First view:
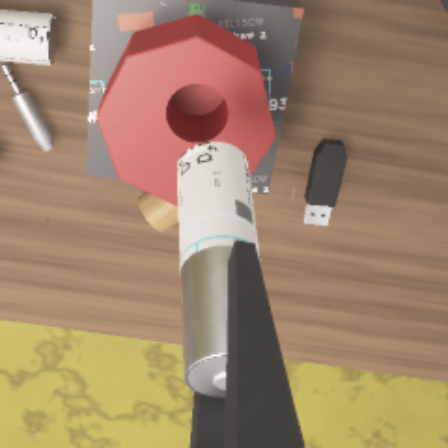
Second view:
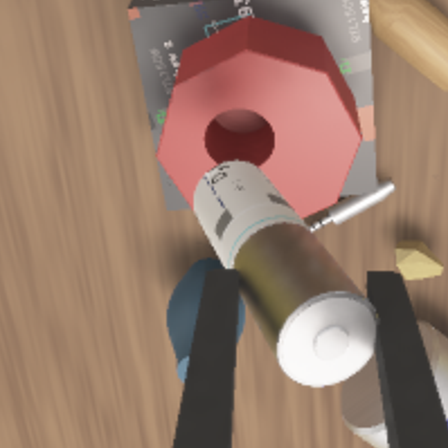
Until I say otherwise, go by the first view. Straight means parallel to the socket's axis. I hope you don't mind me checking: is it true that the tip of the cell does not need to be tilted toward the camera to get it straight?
Yes
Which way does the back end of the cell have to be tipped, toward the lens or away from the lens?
Toward the lens
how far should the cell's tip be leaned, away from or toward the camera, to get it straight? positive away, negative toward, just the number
+19°
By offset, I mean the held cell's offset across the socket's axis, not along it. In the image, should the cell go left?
Yes
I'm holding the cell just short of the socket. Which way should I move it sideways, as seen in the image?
Left.
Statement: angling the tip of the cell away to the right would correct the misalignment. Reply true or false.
true
